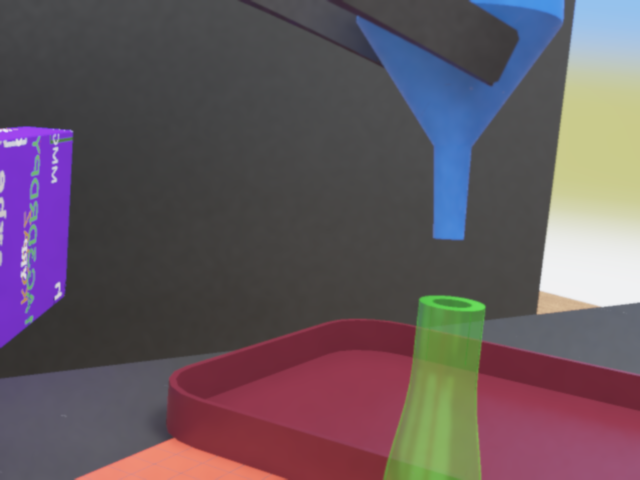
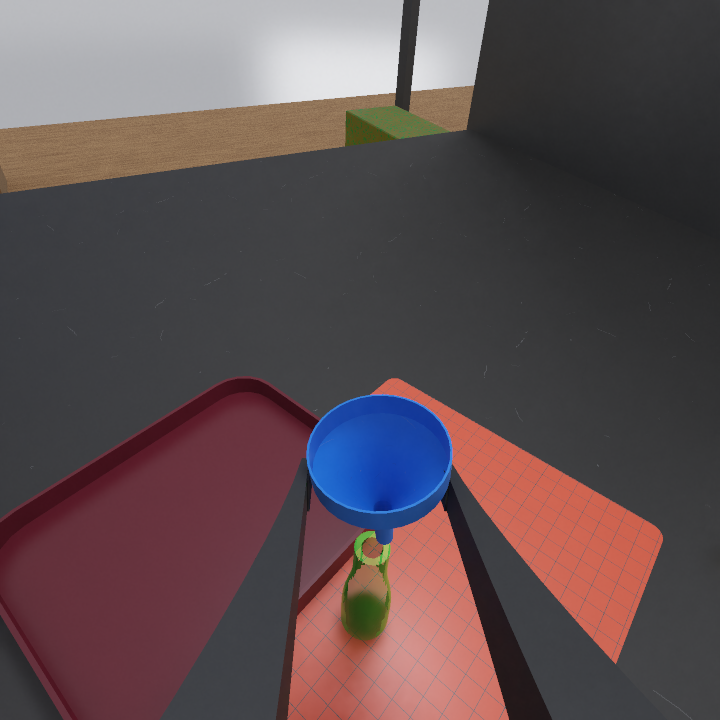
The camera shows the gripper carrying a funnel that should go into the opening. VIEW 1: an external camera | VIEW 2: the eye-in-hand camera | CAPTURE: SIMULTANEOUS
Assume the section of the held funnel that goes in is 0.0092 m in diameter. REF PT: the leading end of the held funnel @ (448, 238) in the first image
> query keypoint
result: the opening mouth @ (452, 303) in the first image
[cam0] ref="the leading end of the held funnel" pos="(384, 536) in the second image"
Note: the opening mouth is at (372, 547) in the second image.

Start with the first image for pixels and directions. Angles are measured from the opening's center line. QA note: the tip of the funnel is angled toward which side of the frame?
Right
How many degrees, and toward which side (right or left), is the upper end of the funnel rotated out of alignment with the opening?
4° to the left
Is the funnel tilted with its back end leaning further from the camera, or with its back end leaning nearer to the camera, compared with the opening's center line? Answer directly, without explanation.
further
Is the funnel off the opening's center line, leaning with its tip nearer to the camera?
yes
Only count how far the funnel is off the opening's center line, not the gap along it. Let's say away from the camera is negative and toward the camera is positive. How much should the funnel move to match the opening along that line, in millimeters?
-5.2 mm
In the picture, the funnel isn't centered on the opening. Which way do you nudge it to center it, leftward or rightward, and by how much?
Rightward, 2.7 mm
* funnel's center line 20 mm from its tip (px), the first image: (452, 158)
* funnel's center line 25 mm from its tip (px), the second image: (382, 505)
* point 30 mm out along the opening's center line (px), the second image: (376, 511)
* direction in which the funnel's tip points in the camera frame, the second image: [0.06, 0.73, 0.68]
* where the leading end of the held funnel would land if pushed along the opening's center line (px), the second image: (381, 556)
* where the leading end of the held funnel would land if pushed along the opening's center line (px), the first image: (441, 306)
